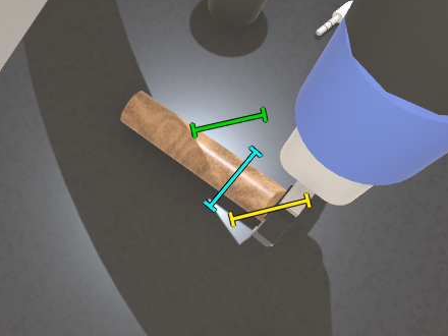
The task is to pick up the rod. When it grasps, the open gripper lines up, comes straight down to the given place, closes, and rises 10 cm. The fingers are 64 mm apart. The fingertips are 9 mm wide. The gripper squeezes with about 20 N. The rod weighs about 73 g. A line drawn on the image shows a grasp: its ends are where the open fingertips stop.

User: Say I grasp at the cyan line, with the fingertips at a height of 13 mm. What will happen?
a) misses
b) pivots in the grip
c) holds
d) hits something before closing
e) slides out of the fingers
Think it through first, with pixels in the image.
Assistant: Open fingertips: (209, 206) and (255, 151)
Way in: clear.
The fingers overlap it by 20 mm from their tips.
Width at the pads: 32 mm
Once gripped, the pads press on it head-on.
Weight: about 73 g
Center of mass: (200, 154), 33 mm horizontally from the middle of where it's gripped
The pads can hold that.
Answer: c
